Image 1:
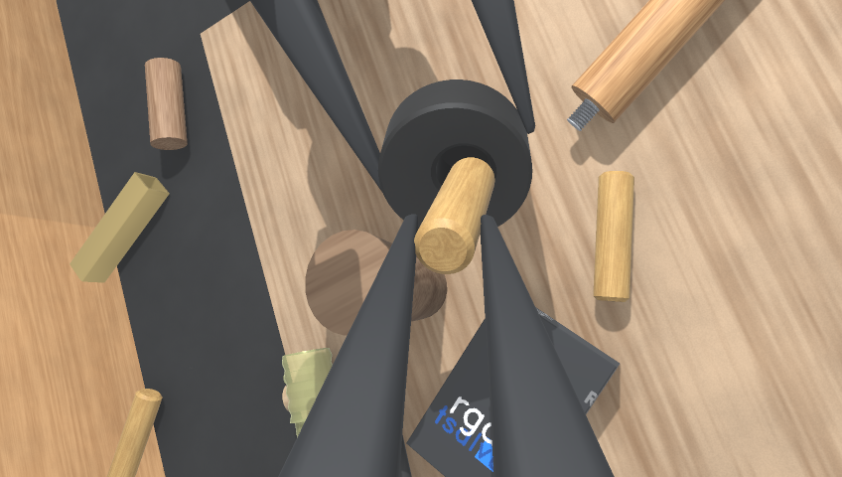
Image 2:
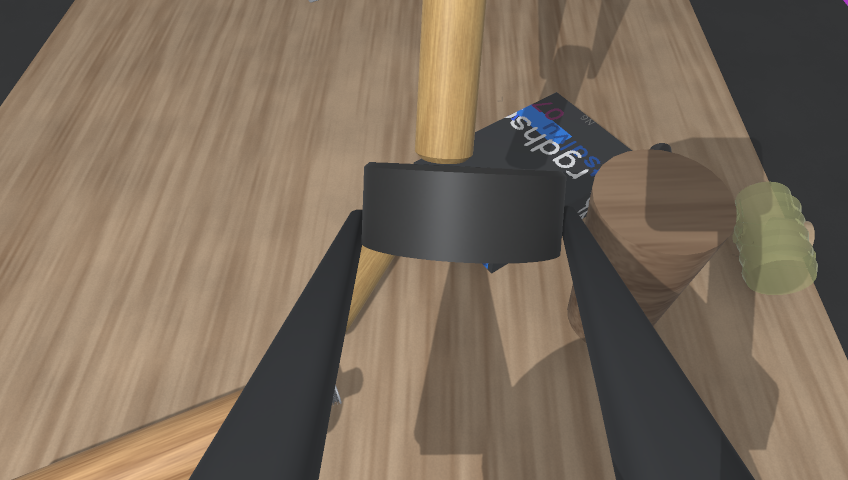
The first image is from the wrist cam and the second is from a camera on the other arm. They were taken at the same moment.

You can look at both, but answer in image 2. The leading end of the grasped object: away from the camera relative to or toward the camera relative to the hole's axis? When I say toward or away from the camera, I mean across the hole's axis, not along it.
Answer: Away

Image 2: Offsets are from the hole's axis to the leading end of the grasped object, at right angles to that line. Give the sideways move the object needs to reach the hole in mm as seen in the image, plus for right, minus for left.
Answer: +2 mm

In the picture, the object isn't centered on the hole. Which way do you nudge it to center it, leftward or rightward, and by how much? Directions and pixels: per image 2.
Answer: Rightward, 2 mm

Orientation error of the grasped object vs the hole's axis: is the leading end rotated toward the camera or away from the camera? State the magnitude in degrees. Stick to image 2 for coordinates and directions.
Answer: Away, 14°

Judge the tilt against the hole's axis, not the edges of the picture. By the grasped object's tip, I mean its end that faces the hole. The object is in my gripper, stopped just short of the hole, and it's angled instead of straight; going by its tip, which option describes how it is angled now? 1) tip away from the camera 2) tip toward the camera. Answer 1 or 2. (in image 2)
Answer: 1

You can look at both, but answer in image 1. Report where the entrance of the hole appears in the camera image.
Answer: (463, 173)

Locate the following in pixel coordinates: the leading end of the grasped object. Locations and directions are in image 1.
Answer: (472, 178)

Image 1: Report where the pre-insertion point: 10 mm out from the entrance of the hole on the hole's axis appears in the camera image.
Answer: (463, 186)

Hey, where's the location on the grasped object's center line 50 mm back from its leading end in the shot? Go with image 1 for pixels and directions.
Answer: (451, 229)

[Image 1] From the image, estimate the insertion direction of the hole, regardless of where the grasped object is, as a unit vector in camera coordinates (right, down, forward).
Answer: [0.08, -0.58, 0.81]

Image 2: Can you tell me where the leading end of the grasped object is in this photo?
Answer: (443, 158)

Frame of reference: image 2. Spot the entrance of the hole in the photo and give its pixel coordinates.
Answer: (451, 165)

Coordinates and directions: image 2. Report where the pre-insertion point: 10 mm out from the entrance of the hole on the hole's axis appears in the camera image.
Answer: (453, 131)

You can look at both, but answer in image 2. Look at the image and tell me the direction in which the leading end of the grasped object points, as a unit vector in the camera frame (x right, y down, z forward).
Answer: [-0.06, 0.93, 0.36]

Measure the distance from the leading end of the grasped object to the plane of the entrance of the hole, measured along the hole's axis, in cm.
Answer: 0.2 cm

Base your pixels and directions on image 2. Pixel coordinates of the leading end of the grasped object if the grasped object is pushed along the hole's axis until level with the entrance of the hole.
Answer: (443, 165)

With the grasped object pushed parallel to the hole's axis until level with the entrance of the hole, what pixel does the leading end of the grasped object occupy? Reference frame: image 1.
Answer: (472, 175)
